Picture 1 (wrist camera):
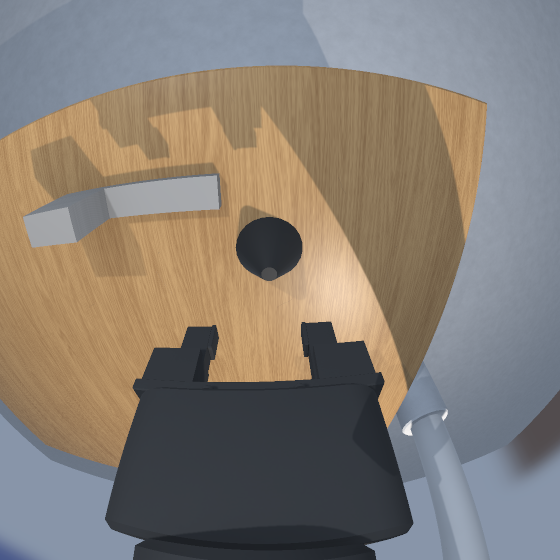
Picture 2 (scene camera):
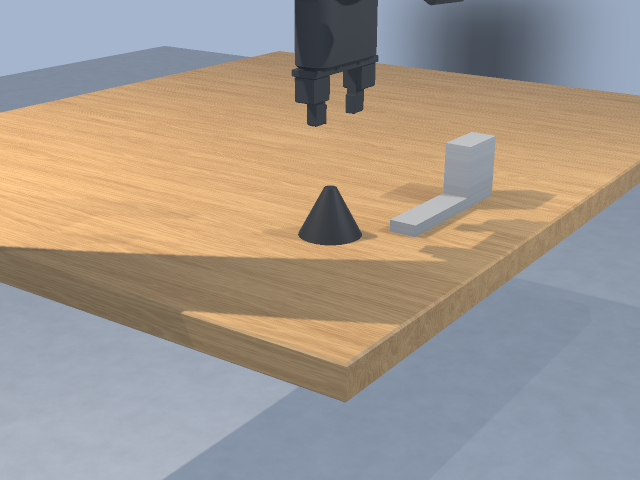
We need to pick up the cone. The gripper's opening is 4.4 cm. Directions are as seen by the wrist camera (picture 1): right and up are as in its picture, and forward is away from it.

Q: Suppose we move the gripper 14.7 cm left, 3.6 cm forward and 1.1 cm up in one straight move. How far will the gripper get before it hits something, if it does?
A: All the way

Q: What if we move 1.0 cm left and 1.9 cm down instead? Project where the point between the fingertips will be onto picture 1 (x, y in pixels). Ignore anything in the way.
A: (241, 363)

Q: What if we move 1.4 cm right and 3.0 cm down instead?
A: (285, 383)
